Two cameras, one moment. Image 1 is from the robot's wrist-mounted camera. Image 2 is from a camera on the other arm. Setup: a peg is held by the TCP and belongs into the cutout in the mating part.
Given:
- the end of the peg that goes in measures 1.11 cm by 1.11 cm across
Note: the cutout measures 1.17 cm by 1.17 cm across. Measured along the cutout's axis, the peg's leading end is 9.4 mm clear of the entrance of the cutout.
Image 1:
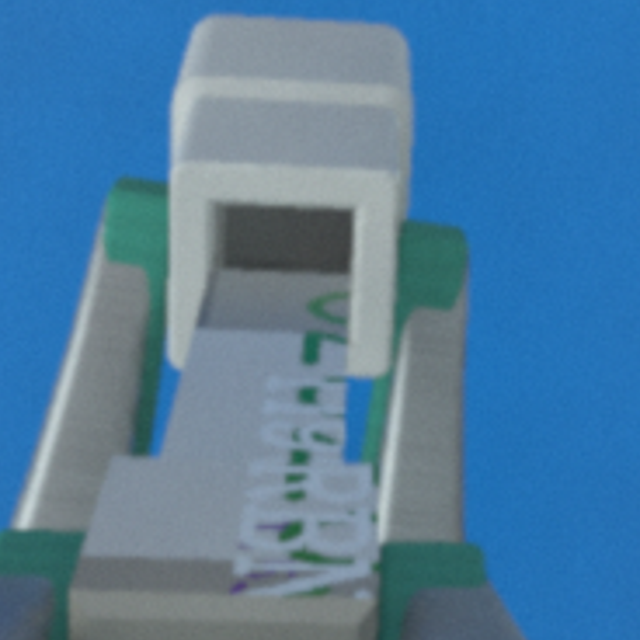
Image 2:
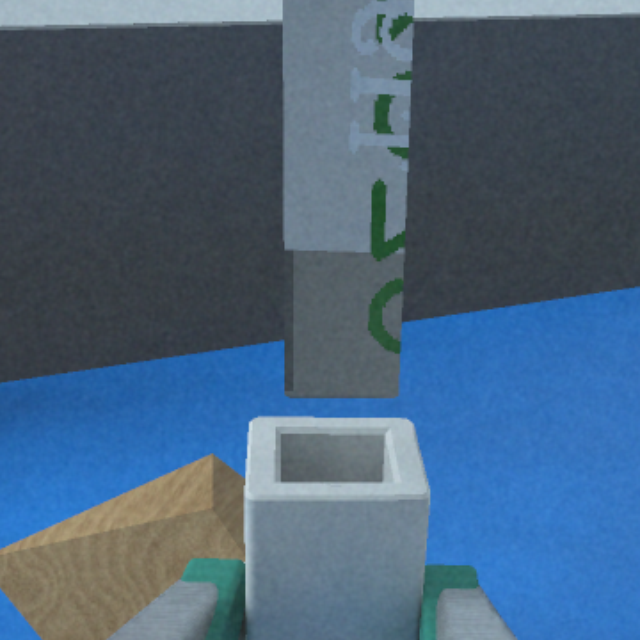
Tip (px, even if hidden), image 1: x=278, y=336
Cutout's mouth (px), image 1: x=283, y=273
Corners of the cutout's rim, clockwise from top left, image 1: x=213, y=204, x=356, y=211, x=350, y=340, x=211, y=335
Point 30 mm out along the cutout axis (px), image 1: x=267, y=428
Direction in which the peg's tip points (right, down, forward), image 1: [-0.09, -0.33, 0.94]
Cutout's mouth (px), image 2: x=335, y=453
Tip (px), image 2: x=339, y=380
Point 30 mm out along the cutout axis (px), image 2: x=344, y=176
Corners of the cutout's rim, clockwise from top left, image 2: x=280, y=429, x=385, y=429, x=394, y=479, x=280, y=479
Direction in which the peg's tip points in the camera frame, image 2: [-0.08, 0.92, 0.39]
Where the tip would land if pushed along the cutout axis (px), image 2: x=336, y=460
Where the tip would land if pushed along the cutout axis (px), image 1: x=283, y=292

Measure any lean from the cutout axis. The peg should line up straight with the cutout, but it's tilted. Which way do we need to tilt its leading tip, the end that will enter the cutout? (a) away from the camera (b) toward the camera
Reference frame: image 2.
a

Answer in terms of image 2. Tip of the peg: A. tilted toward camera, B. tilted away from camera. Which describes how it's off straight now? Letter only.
A

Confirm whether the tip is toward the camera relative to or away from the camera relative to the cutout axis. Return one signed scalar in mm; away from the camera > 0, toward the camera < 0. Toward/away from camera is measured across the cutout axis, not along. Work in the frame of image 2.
-2

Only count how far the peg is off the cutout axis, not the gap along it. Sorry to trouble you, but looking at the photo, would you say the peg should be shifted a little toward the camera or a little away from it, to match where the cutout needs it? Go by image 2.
away

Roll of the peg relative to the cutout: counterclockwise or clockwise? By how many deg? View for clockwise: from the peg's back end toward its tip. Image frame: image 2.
0 degrees

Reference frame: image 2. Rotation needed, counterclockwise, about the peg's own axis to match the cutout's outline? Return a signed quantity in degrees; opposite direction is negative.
0

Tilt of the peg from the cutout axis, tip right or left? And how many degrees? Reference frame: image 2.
Right, 1 degree

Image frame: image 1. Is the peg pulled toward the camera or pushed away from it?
pushed

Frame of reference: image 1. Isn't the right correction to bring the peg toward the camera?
Yes
